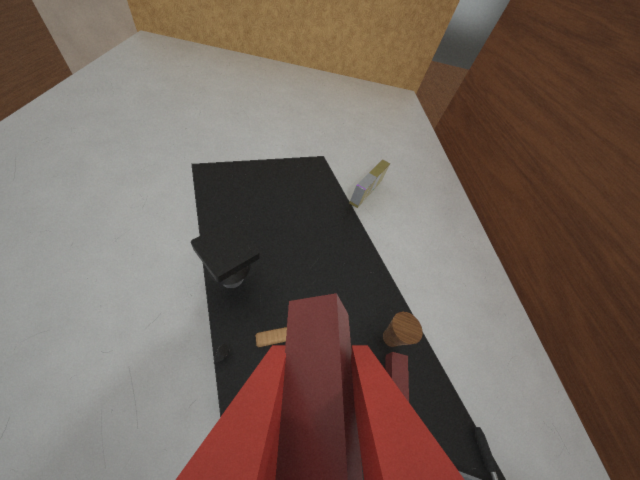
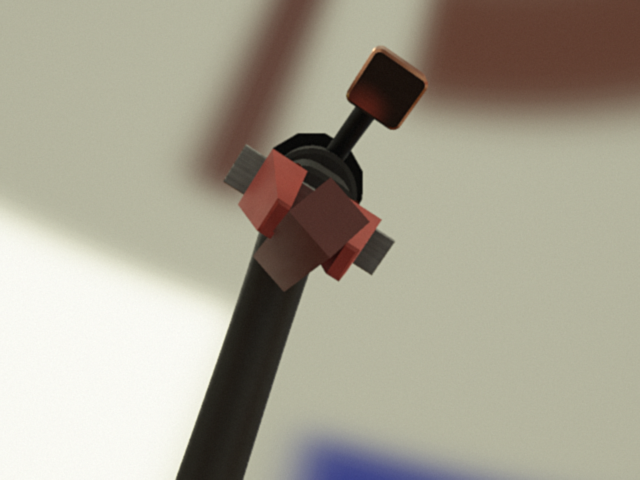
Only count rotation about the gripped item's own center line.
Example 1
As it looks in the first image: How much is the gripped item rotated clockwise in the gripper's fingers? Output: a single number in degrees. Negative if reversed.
-18
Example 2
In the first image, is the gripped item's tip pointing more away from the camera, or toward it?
Away
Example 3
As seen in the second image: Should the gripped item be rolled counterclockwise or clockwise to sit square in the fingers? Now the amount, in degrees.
Counterclockwise, 18°
